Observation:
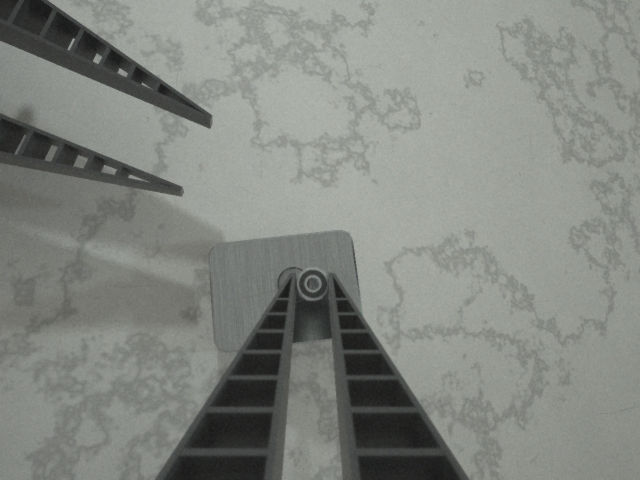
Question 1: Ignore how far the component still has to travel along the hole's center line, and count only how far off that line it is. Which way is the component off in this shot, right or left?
It's off to the right.
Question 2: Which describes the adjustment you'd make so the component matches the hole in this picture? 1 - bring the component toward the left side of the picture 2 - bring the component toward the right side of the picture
1
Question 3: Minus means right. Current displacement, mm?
-9 mm
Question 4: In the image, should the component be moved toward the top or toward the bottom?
Top
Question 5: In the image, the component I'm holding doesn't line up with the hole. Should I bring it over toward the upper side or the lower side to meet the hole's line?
upper
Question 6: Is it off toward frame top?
No
